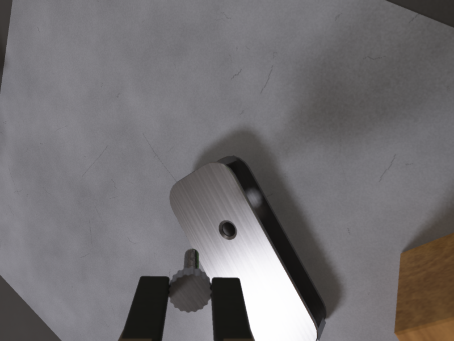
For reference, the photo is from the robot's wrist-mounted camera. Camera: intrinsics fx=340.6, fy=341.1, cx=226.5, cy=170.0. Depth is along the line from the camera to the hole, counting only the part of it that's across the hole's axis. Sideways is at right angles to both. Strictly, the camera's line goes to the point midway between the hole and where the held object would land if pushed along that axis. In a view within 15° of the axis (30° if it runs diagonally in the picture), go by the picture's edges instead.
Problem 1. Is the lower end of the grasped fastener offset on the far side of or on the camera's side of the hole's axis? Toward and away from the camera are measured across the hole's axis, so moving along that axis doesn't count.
Far side

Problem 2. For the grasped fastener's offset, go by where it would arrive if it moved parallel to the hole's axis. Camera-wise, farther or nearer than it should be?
Farther

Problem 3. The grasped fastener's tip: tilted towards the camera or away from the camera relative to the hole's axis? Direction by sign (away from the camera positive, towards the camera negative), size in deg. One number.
25.5

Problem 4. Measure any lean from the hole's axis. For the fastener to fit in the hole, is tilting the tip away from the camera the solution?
No

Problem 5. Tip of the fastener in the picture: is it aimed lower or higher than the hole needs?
higher

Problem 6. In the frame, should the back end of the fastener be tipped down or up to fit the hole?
up

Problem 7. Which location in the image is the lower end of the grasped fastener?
[191, 254]

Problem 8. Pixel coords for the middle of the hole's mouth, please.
[227, 230]

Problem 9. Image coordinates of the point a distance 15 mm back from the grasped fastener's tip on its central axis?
[190, 273]

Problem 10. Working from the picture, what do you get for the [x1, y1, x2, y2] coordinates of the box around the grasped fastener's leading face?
[184, 248, 198, 261]

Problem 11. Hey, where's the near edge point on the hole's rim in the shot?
[232, 226]

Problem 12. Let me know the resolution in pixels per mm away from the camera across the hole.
1.7

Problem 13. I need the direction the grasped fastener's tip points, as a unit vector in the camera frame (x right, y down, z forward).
[-0.08, -0.22, 0.97]

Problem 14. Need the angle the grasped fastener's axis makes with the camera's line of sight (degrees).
26.8

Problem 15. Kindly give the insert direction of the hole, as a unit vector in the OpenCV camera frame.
[0.47, -0.20, 0.86]

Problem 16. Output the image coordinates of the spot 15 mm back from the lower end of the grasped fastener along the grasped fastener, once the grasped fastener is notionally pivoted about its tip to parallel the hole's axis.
[169, 271]

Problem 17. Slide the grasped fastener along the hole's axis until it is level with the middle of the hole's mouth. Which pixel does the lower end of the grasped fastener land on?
[222, 232]
